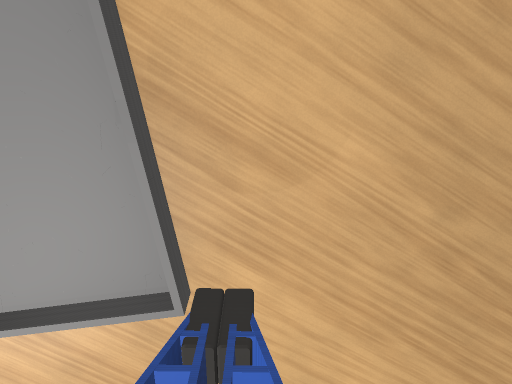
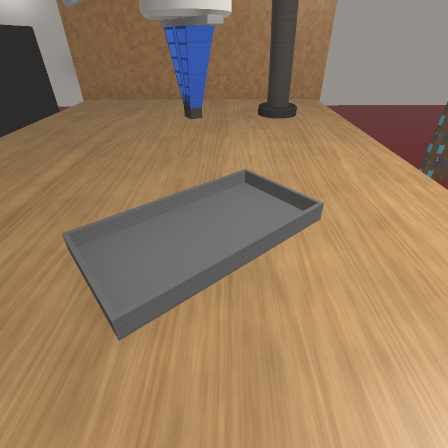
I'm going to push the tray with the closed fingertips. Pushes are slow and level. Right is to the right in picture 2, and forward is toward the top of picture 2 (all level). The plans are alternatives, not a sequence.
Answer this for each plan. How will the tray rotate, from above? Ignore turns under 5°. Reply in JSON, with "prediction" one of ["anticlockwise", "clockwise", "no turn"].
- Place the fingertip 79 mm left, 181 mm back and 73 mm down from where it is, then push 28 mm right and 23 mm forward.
{"prediction": "no turn"}
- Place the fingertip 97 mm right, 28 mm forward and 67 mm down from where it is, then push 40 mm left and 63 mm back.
{"prediction": "no turn"}
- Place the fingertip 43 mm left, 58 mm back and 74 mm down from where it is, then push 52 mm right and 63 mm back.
{"prediction": "anticlockwise"}
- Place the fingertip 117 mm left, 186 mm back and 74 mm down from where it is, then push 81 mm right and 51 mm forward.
{"prediction": "no turn"}
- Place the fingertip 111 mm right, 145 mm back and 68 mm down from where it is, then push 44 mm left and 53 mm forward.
{"prediction": "anticlockwise"}
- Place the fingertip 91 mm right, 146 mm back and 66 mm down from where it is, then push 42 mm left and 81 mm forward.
{"prediction": "anticlockwise"}
